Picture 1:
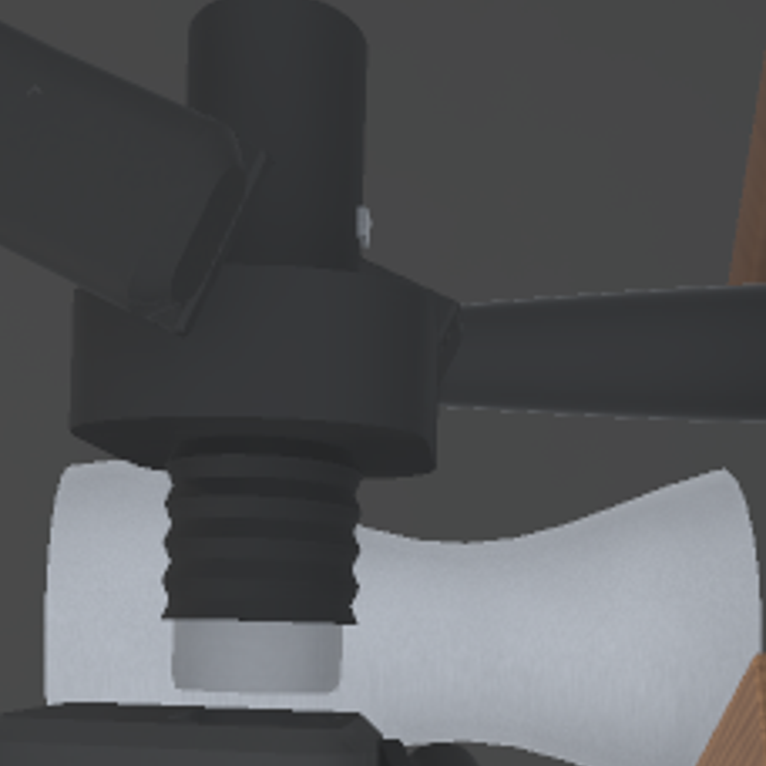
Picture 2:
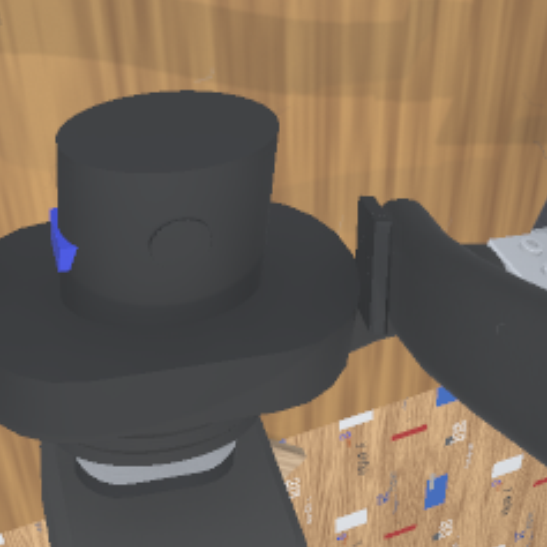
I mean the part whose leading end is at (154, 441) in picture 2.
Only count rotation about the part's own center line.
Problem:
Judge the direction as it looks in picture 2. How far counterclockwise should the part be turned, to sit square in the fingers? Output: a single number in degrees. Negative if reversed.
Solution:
-14

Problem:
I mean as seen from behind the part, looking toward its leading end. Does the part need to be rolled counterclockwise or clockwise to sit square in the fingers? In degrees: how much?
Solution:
clockwise, 14 degrees
